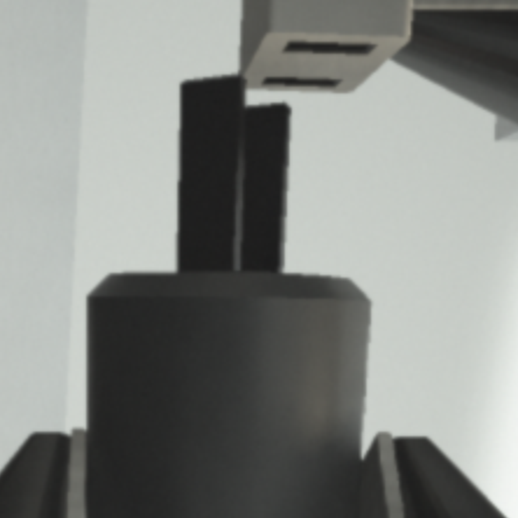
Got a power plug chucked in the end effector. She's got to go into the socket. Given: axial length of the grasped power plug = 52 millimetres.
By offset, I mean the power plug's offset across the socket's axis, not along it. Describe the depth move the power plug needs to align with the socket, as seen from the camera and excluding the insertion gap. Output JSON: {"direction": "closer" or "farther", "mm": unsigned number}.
{"direction": "farther", "mm": 1}
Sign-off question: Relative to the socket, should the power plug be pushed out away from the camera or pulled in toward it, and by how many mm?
Out away from the camera, 1 mm
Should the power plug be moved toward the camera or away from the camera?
away from the camera
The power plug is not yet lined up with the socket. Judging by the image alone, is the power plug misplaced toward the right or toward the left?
Toward the left
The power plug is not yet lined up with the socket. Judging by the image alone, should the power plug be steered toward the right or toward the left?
Toward the right
